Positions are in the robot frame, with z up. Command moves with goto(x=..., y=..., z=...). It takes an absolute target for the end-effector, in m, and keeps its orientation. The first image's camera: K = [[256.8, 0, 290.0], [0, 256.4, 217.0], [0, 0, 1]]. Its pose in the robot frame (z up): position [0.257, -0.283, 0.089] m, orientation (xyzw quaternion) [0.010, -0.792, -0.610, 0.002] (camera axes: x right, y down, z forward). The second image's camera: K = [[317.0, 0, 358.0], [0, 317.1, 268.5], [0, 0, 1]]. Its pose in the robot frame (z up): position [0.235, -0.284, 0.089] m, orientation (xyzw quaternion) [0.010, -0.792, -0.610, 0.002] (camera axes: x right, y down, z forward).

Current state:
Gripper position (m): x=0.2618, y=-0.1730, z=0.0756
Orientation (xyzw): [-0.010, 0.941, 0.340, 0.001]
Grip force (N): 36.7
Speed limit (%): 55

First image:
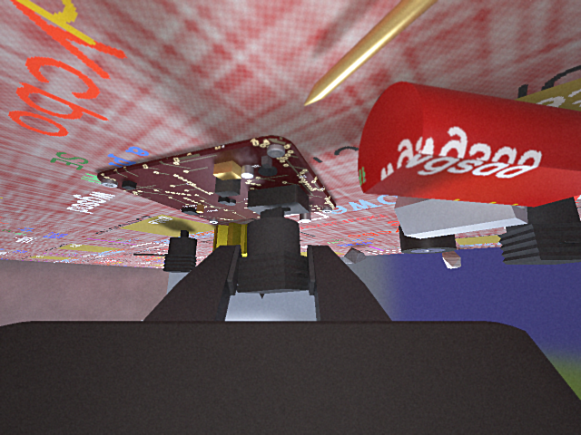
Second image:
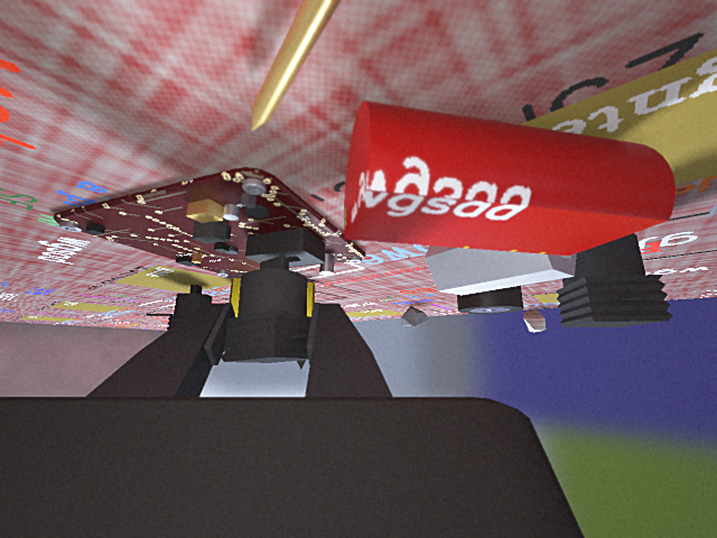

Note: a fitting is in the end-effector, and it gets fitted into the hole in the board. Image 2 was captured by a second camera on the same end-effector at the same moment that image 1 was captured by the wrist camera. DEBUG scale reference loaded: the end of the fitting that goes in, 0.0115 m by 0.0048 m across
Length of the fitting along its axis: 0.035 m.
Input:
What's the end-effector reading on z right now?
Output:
0.0756

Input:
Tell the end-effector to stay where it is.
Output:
goto(x=0.2618, y=-0.1730, z=0.0756)
